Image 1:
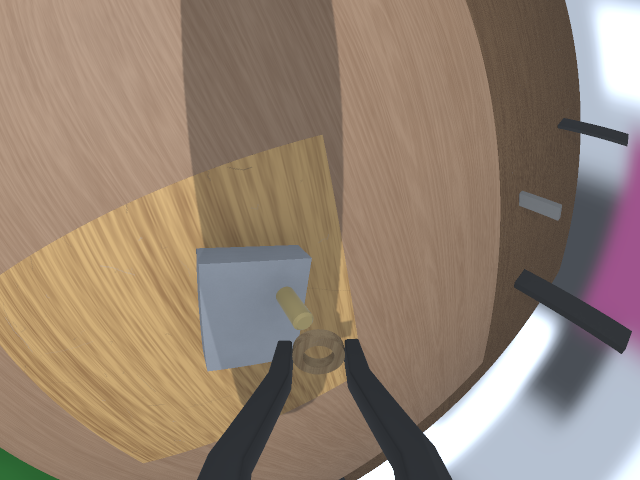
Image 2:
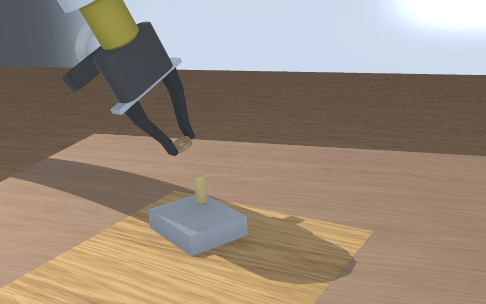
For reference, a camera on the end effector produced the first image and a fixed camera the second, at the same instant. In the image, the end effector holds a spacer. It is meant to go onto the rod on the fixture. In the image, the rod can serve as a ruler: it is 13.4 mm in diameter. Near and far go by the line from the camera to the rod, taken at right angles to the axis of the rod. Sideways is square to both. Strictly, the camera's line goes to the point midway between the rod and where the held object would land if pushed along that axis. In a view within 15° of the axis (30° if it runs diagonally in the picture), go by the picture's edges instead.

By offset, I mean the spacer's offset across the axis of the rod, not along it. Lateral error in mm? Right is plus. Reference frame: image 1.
-1.7 mm

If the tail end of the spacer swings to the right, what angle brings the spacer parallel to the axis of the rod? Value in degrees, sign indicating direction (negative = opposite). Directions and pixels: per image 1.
22

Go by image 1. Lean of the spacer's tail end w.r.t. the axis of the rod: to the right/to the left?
Left

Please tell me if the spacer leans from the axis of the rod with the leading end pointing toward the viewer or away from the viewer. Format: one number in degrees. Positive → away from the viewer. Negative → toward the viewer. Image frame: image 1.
15

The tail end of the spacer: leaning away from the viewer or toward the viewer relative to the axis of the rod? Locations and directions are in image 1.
Toward

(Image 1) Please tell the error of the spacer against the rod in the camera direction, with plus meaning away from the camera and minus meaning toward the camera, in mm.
-17.6 mm
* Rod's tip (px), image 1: (304, 323)
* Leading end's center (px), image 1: (318, 348)
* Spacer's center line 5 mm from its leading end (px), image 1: (318, 355)
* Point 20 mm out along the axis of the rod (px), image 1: (320, 344)
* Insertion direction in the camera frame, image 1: [-0.45, -0.36, 0.82]
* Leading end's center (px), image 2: (183, 146)
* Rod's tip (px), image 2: (199, 175)
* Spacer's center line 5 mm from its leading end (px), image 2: (181, 143)
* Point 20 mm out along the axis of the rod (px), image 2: (198, 159)
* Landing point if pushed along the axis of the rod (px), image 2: (185, 175)
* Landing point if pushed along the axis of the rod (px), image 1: (289, 306)

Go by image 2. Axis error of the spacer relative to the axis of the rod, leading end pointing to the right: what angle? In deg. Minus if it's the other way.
22

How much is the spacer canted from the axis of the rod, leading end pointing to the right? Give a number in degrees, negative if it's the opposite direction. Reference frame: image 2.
22
